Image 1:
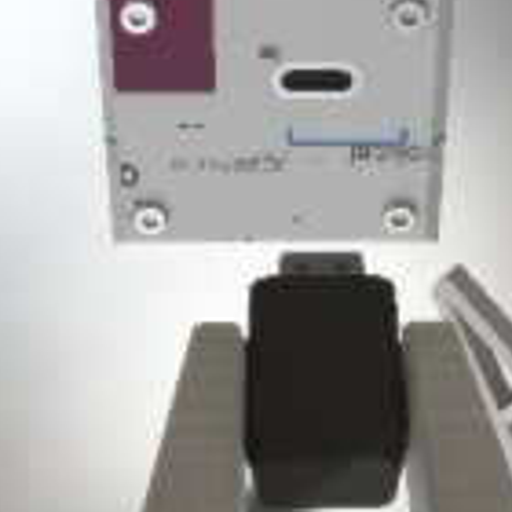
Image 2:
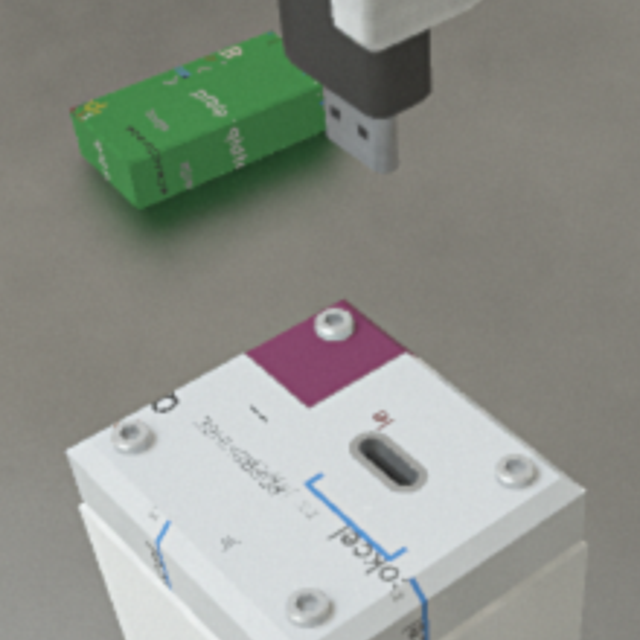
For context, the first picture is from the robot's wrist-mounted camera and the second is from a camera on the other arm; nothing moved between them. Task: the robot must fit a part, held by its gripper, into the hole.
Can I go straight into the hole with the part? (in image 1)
Yes. It's lined up and straight, so slide it straight in.
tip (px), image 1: (321, 259)
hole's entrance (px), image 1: (316, 81)
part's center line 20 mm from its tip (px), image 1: (324, 389)
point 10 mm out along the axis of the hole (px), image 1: (317, 120)
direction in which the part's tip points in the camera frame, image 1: [-0.08, -0.61, 0.79]
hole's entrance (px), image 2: (388, 462)
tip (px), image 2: (363, 151)
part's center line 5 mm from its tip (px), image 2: (359, 98)
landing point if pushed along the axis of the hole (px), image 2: (388, 462)
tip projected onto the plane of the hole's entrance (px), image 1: (318, 81)
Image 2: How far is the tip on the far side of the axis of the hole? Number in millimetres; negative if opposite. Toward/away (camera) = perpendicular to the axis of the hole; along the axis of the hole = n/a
-0.1
